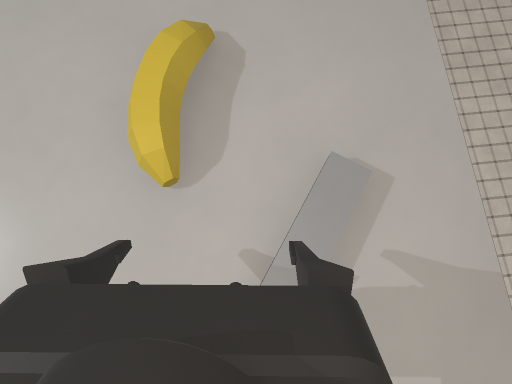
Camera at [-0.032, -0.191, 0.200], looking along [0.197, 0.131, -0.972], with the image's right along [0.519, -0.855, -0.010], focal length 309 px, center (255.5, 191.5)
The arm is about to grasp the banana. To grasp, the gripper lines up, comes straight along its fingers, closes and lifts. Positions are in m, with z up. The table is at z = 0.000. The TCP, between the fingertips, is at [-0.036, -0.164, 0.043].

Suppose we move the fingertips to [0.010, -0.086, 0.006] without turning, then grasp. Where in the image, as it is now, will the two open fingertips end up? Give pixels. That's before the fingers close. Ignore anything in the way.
[102, 129] and [217, 130]

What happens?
It's held firmly, and lifts cleanly.

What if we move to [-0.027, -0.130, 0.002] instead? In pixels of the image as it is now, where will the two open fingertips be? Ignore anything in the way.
[123, 210] and [244, 210]

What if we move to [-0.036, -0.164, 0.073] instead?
[102, 238] and [295, 239]
